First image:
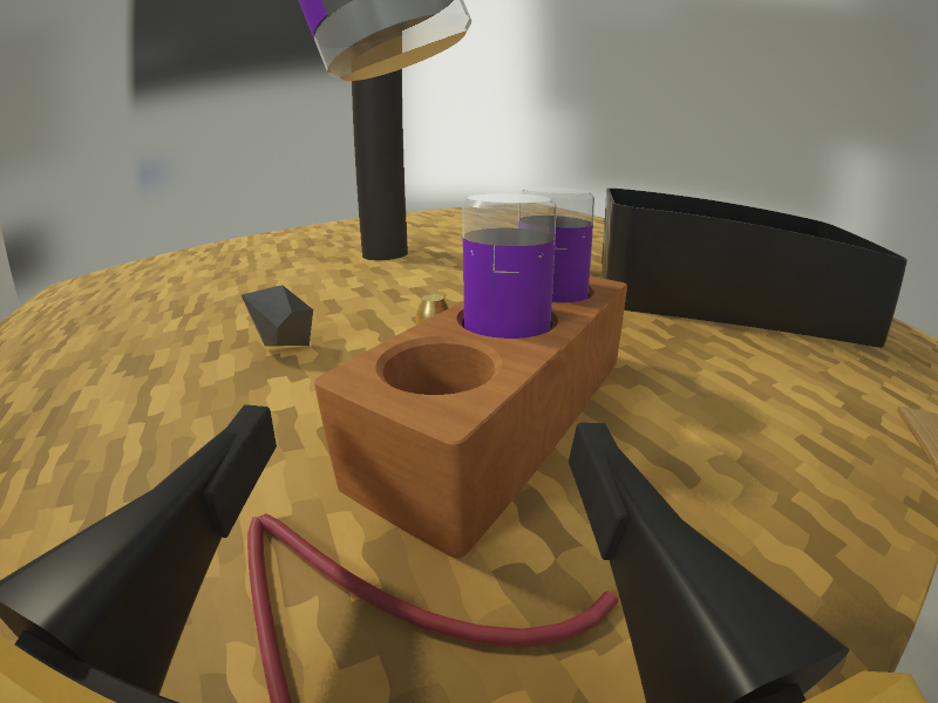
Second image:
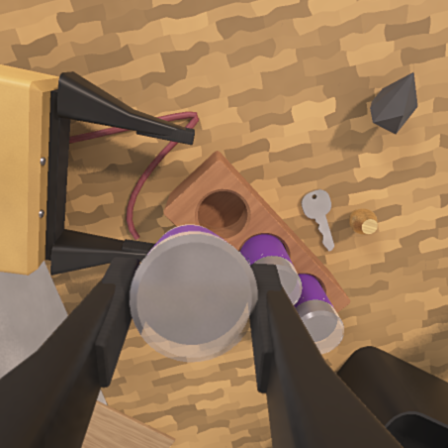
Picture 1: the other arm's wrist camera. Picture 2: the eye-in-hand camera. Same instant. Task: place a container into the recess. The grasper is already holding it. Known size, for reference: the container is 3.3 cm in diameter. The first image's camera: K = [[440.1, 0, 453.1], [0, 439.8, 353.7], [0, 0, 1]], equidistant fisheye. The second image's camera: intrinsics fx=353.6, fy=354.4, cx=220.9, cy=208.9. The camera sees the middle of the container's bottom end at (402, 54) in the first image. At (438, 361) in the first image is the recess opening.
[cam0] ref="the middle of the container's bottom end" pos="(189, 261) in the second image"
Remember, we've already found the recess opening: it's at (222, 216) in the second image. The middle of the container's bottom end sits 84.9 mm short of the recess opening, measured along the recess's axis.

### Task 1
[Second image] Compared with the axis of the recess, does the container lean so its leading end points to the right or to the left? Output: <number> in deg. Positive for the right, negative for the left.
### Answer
-4

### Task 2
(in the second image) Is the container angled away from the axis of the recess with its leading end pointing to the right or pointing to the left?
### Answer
left

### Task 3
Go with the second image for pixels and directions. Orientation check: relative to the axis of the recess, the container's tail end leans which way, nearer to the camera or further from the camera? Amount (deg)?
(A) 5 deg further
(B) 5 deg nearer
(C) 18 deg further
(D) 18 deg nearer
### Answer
D
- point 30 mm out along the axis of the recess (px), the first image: (434, 266)
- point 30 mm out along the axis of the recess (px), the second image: (225, 232)
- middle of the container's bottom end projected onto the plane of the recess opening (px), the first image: (420, 396)
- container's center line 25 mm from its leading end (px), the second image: (190, 270)
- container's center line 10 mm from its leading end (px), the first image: (387, 16)

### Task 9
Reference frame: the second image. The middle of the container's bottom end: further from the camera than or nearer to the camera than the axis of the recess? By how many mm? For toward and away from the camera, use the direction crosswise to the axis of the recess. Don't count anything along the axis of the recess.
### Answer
8.6 mm nearer

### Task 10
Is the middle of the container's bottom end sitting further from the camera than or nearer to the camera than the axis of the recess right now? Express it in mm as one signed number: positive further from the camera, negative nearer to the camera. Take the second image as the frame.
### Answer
-8.6

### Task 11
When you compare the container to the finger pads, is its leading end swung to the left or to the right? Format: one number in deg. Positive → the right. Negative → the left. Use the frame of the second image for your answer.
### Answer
-5
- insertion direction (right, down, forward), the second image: [-0.04, -0.31, 0.95]
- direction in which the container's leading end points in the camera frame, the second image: [-0.11, 0.00, 0.99]
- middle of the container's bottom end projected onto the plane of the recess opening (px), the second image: (195, 205)
